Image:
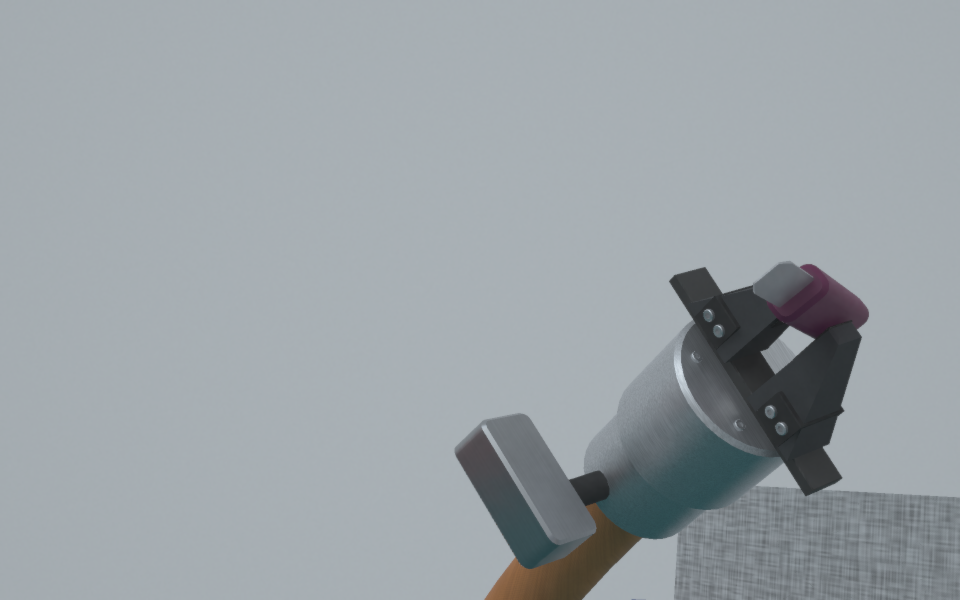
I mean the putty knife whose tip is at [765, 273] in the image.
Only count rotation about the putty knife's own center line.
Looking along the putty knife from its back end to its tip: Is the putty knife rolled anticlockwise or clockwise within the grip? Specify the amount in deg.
clockwise, 5°
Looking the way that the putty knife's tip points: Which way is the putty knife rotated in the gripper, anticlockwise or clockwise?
clockwise
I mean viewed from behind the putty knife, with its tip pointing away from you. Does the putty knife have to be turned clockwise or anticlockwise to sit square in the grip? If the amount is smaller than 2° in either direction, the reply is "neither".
anticlockwise
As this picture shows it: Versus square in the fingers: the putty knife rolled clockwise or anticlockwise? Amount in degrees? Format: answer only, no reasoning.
anticlockwise, 5°
